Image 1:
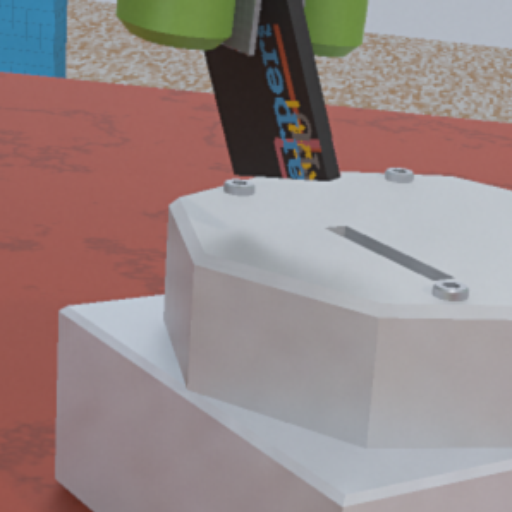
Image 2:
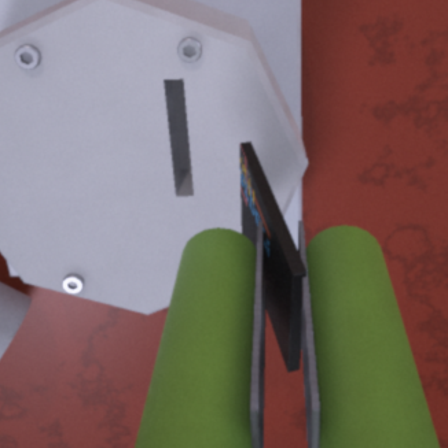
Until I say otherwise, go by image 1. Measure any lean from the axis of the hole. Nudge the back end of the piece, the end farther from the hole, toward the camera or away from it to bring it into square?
Toward the camera

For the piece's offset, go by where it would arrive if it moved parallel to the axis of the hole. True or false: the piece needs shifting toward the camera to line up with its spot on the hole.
False

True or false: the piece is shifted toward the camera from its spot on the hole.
True

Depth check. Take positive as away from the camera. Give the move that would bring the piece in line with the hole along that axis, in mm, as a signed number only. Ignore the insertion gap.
+1.6

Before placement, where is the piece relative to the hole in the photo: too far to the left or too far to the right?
It's too far to the left.

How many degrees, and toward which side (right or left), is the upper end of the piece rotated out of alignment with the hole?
17.4° to the left
